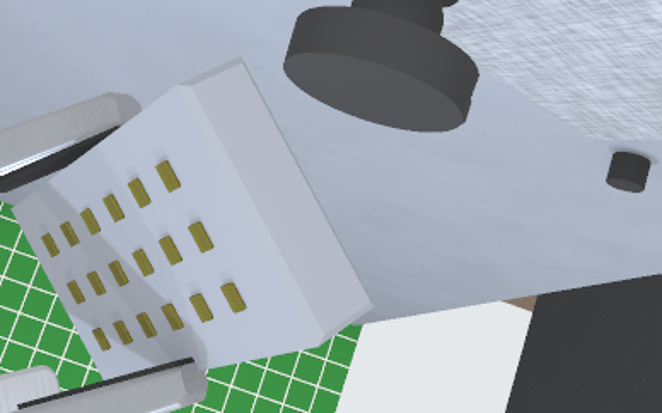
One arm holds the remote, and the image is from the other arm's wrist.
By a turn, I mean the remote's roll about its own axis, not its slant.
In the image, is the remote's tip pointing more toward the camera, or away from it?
toward
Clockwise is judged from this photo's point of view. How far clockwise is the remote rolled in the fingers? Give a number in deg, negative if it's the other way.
-17
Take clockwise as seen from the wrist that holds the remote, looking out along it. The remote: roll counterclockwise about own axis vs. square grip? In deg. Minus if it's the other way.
-17
